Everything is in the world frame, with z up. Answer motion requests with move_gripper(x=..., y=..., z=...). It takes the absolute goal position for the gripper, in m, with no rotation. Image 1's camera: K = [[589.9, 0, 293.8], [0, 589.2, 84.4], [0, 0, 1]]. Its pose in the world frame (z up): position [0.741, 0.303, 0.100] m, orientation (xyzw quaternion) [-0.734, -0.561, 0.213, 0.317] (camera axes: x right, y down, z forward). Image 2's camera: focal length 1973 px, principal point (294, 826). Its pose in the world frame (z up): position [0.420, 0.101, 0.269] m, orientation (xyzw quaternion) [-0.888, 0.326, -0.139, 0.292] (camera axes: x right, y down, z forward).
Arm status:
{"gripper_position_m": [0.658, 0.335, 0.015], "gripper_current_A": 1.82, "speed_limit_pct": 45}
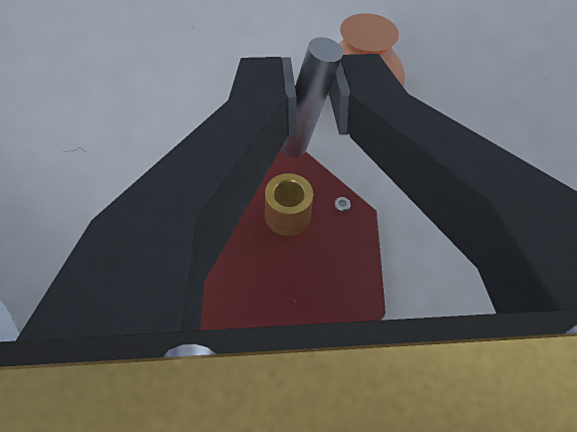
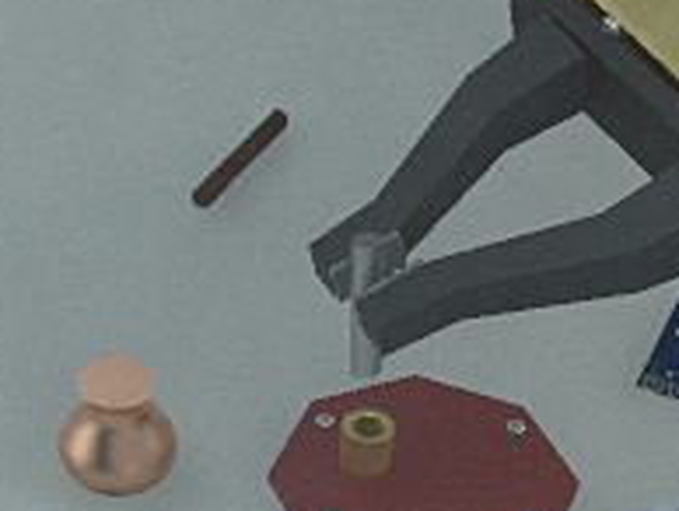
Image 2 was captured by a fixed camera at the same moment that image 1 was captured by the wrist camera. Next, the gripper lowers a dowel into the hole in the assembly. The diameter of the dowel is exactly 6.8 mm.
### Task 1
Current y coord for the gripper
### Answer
0.335 m

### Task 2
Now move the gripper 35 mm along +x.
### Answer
move_gripper(x=0.693, y=0.335, z=0.015)

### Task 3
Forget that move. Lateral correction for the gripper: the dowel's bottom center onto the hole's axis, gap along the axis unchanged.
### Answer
move_gripper(x=0.660, y=0.334, z=0.015)
